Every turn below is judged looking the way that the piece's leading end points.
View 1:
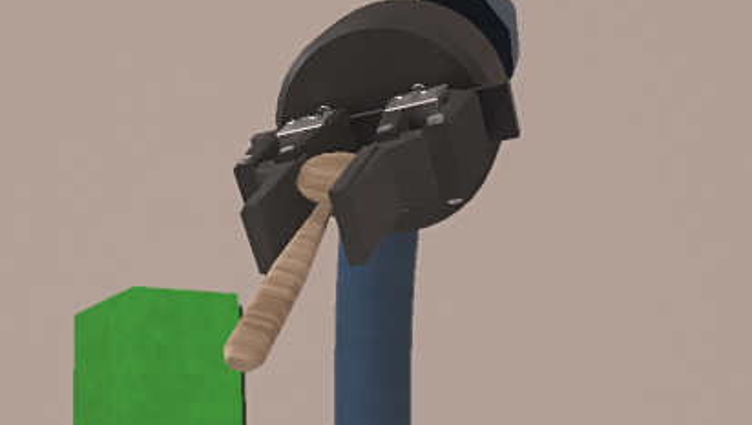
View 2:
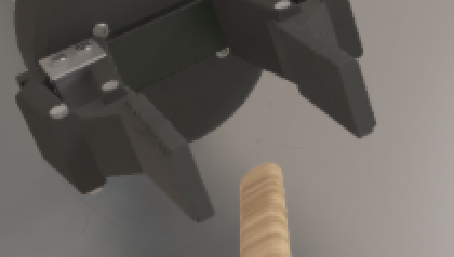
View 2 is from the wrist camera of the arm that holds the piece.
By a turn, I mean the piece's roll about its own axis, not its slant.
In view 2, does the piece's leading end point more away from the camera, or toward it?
away

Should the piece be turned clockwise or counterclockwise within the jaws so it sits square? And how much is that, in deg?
27 deg clockwise
